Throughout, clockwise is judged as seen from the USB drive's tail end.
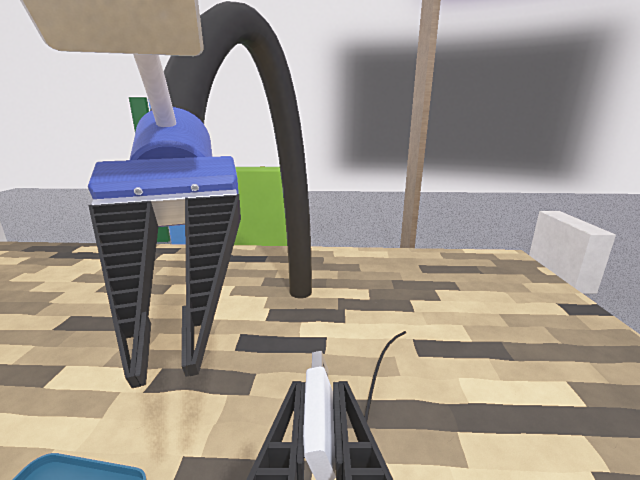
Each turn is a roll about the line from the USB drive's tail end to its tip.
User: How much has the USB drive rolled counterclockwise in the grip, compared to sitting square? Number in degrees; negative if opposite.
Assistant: 16
